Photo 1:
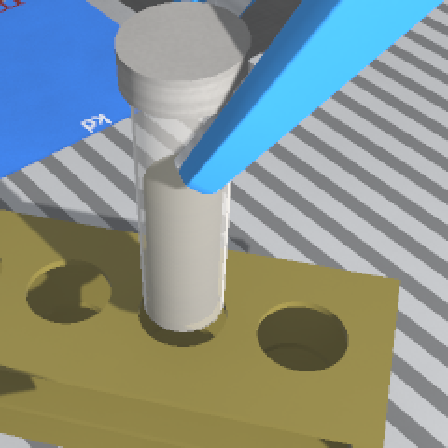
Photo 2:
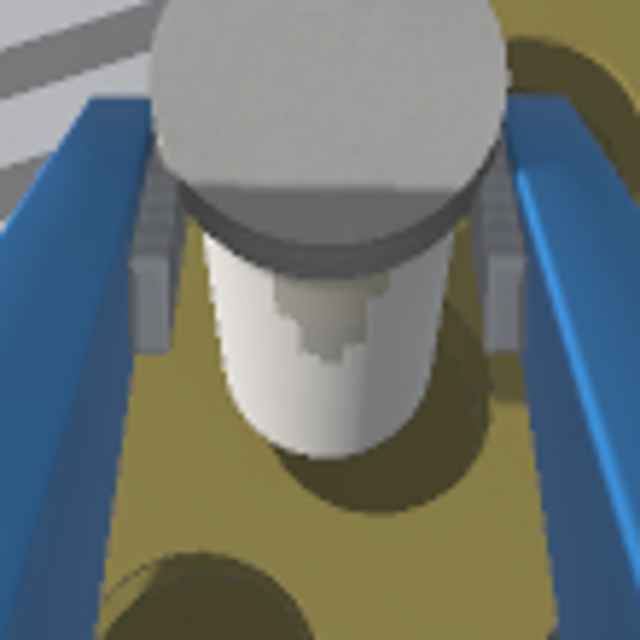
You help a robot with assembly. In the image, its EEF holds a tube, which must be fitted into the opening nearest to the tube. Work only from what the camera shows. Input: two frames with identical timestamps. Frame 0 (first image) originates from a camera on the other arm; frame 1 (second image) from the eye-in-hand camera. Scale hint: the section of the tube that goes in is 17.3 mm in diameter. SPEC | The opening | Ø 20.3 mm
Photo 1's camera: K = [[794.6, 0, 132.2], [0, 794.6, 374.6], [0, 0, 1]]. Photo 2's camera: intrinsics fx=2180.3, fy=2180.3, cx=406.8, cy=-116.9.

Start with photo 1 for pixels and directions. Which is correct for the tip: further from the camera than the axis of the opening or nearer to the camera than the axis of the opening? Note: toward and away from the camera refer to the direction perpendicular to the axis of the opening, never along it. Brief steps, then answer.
Tip at (183, 303), opening at (182, 312)
Gap along the axis ≈ 8.5 mm
Pushed straight in, it lands at (182, 328)
Its miss has a component of 15.9 px nearer to the camera
Scale that way ≈ 3.35 px/mm
Offset = 15.9 / 3.35 = 4.7 mm
Answer: Nearer
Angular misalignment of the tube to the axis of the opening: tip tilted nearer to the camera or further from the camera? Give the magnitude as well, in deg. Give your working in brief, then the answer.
Tip at (183, 303)
50 mm back along its center line: (182, 110)
If it were straight, that would be at (192, 102)
The difference has a component of 7.4 px nearer to the camera
At about 3.62 px/mm, that's 7.4 / 3.62 = 2.0 mm
Its top leans asin(2.0 / 50) = 2° that way, so its tip points further from the camera
Answer: 2 degrees further
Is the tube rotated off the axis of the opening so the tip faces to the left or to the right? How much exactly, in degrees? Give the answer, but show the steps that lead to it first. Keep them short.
Tip at (183, 303)
50 mm back along its center line: (182, 110)
If it were straight, that would be at (192, 102)
The difference has a component of 9.6 px to the left
At about 6.03 px/mm, that's 9.6 / 6.03 = 1.6 mm
Its top leans asin(1.6 / 50) = 2° that way, so its tip points to the right
Answer: 2 degrees right
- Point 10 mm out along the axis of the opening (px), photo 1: (183, 282)
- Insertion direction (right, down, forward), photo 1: [0.02, 0.60, 0.80]
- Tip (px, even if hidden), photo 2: (328, 354)
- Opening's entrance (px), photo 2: (377, 394)
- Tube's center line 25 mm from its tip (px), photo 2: (328, 265)
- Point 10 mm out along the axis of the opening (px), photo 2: (383, 370)
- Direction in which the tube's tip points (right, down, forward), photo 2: [-0.03, 0.45, 0.89]
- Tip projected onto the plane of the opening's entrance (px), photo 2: (325, 376)
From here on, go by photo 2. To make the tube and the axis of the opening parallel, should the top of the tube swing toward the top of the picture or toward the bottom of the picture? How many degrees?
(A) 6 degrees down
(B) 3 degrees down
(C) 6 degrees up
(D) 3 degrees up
B
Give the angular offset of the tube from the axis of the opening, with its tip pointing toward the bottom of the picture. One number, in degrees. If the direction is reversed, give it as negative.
3
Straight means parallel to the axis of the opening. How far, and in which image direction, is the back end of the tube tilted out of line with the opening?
2° to the left
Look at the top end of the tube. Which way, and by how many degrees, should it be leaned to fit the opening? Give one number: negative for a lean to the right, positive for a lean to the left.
-2°
